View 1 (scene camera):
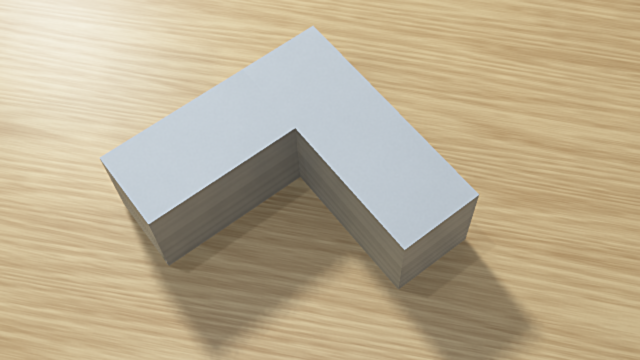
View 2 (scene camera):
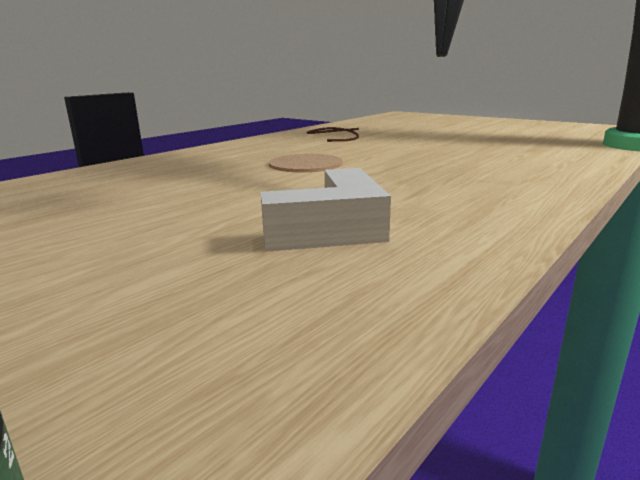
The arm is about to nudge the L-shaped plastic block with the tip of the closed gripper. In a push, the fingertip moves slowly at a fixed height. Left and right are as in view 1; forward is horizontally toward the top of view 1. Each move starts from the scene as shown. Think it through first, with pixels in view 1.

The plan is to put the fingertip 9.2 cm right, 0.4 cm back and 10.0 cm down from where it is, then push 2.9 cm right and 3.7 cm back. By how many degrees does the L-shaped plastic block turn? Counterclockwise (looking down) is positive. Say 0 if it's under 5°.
Center of mass: (295, 159)
Path: (191, 83) to (269, 174)
Looking along the push, its line passes 1.1 cm right of the center of mass.
Pushing on the right turns it counterclockwise.
Answer: 18

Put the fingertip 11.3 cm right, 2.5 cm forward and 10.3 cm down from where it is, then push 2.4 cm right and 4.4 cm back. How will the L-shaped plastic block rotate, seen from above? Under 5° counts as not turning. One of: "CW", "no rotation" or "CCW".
Center of mass: (295, 159)
Path: (256, 22) to (320, 121)
Looking along the push, its line passes 1.5 cm left of the center of mass.
Pushing on the left turns it clockwise.
Answer: CW

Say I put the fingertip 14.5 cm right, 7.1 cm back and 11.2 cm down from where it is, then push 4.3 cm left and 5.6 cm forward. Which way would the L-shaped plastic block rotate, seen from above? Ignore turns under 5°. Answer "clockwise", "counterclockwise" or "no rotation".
Center of mass: (295, 159)
Path: (342, 270) to (222, 127)
Looking along the push, its line passes 1.0 cm left of the center of mass.
Pushing on the left turns it clockwise.
Answer: clockwise
